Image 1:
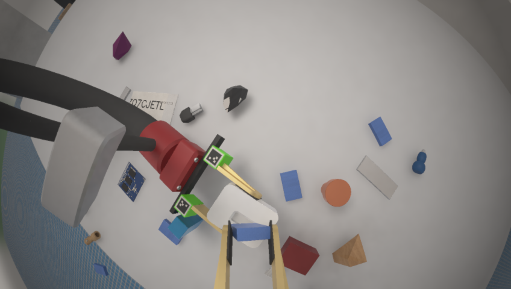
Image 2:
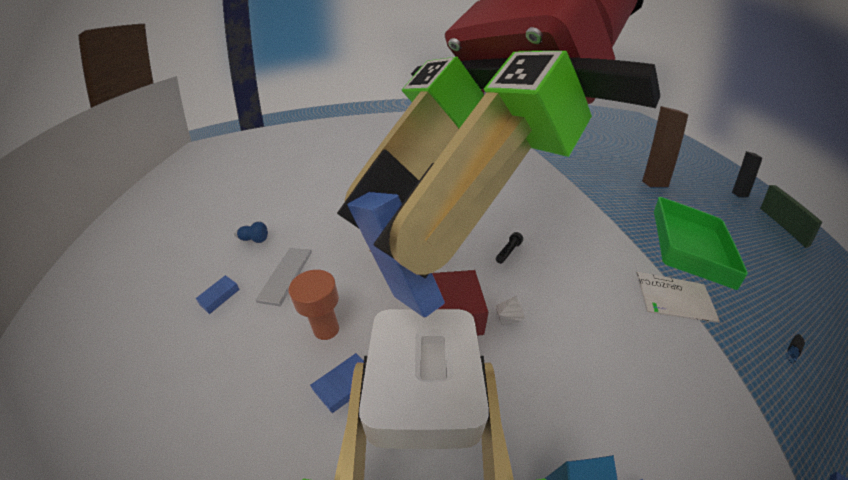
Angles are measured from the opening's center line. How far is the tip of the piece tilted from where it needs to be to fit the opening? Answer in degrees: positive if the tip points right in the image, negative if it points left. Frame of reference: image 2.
+21°
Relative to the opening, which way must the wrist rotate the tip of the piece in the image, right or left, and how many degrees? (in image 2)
Left, 21 degrees
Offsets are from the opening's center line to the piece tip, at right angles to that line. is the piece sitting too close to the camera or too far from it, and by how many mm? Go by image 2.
too close to the camera, 1 mm
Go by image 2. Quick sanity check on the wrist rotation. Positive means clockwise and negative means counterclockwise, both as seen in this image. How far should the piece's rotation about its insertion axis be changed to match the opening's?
35°
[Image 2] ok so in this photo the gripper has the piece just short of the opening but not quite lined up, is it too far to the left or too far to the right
too far to the left
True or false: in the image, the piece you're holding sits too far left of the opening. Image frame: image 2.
True
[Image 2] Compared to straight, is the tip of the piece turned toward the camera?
Yes
